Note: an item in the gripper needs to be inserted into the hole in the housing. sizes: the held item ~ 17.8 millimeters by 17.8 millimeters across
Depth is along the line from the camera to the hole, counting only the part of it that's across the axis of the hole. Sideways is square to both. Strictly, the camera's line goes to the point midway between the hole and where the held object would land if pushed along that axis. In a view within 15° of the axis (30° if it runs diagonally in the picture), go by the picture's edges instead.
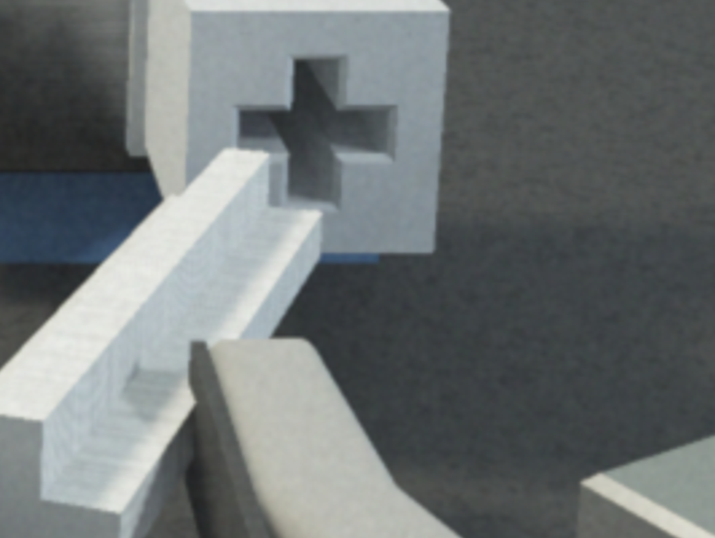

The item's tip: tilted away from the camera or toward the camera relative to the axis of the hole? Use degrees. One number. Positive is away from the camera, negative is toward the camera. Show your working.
Tip at (244, 225)
50 mm back along its center line: (137, 360)
If it were straight, that would be at (329, 422)
The difference has a component of 120.4 px toward the camera
At about 9.74 px/mm, that's 120.4 / 9.74 = 12.4 mm
Its back end leans asin(12.4 / 50) = 14° that way, so its tip points away from the camera
Final answer: +14
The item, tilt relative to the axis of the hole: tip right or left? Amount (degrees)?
right, 16°
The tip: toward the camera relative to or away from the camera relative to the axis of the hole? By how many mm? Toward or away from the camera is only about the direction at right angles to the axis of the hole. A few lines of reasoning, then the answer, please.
Tip at (244, 225), hole at (314, 134)
Gap along the axis ≈ 9.8 mm
Pushed straight in, it lands at (231, 195)
Its miss has a component of 19.4 px away from the camera
Scale that way ≈ 7.76 px/mm
Offset = 19.4 / 7.76 = 2.5 mm
Final answer: away, 2.5 mm
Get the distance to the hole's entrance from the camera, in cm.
25.9 cm
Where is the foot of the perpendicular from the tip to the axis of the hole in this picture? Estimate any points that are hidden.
(330, 161)
